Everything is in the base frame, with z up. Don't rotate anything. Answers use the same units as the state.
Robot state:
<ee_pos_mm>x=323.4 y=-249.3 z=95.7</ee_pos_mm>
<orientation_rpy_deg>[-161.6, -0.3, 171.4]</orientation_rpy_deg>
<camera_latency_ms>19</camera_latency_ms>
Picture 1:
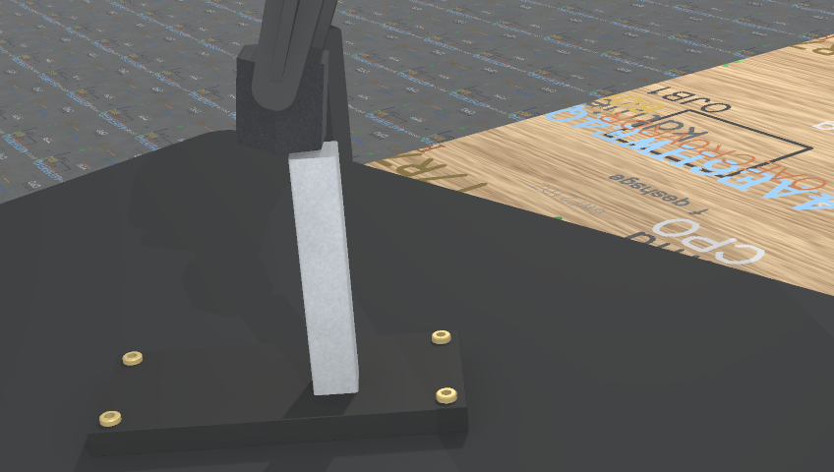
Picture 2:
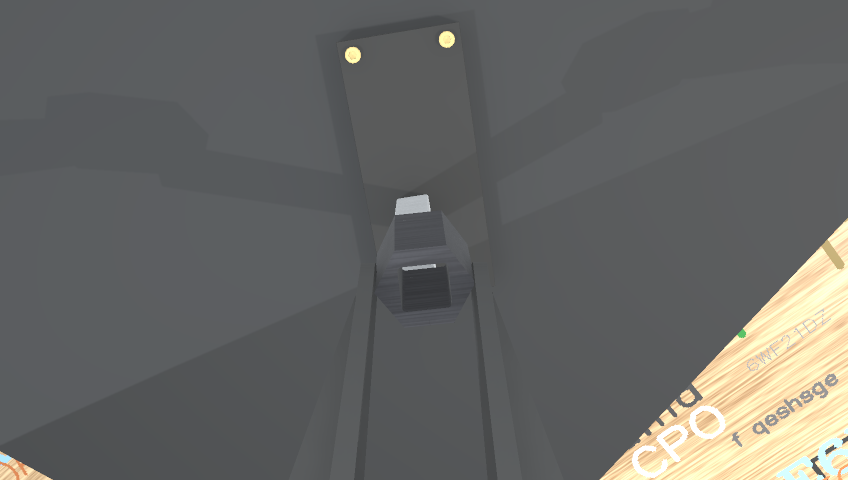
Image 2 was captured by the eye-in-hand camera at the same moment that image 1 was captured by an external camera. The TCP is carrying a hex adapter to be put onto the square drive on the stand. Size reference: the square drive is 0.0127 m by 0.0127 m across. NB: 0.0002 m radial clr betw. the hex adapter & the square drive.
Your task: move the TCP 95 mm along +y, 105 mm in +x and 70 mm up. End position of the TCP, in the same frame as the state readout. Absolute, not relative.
x=428.4 y=-154.3 z=165.7
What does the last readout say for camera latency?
19 ms
